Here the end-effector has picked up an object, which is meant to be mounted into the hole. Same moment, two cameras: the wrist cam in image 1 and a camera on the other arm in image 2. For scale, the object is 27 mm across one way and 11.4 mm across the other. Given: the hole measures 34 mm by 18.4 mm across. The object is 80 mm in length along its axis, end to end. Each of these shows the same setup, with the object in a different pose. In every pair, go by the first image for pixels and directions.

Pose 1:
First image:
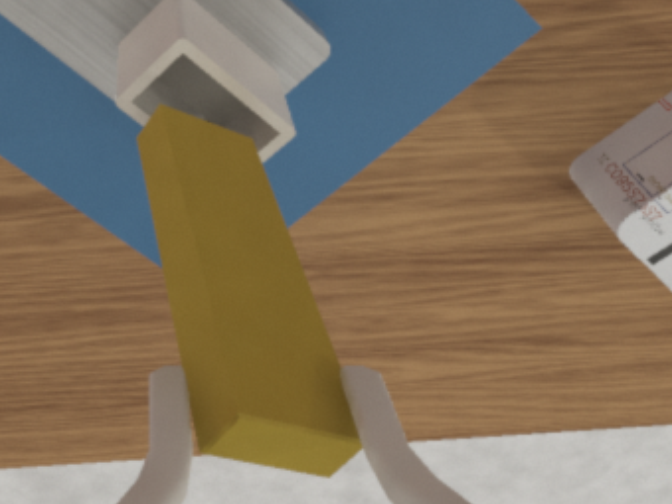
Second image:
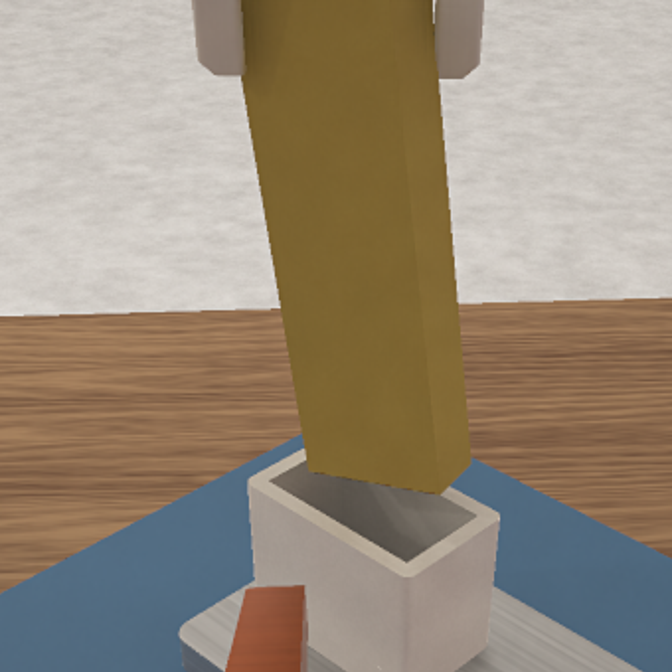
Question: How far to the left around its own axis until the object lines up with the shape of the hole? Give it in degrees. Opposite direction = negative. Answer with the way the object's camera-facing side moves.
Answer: -13
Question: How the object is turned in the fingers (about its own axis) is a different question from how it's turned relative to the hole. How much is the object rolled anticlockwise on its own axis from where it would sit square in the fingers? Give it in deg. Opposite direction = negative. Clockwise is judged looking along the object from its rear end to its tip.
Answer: -30
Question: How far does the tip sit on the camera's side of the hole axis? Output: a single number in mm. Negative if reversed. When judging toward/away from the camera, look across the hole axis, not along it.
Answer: -2.5
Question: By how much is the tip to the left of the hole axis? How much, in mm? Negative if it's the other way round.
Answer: 3.4

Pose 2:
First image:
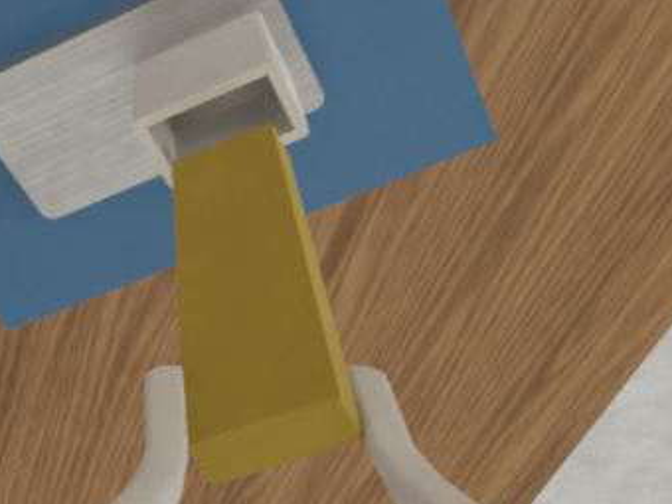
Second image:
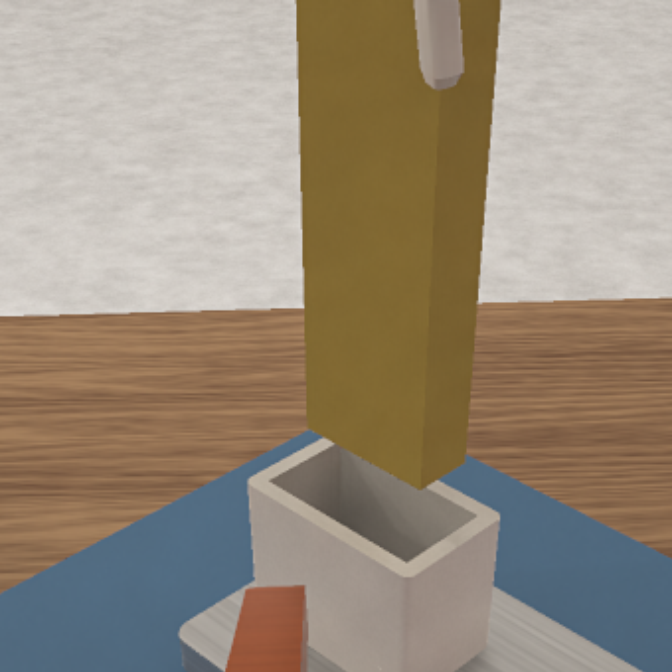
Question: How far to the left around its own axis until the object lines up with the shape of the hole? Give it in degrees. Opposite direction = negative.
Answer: 0
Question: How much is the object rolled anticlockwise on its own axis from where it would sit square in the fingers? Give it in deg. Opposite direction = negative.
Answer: 27
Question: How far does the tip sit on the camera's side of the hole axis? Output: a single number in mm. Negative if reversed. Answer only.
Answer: -3.2
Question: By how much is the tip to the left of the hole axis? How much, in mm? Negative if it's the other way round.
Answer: -1.1

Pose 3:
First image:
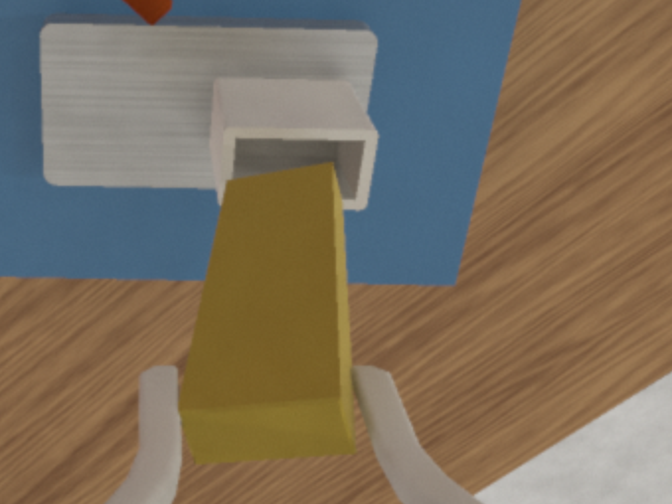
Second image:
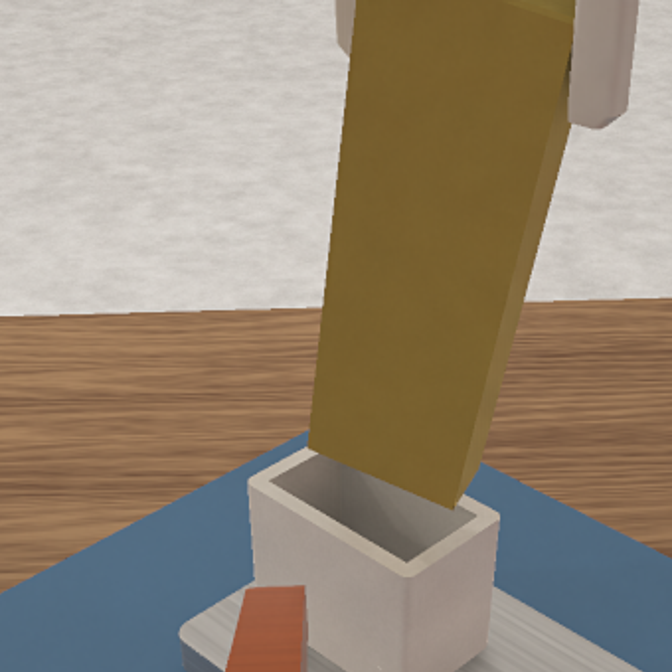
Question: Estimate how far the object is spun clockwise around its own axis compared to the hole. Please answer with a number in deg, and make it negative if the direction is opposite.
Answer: -19
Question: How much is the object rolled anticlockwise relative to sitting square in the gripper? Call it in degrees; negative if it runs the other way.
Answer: 17
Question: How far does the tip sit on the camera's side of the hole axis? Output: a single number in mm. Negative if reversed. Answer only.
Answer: 2.0
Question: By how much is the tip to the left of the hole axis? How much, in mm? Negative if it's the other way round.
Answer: 4.7
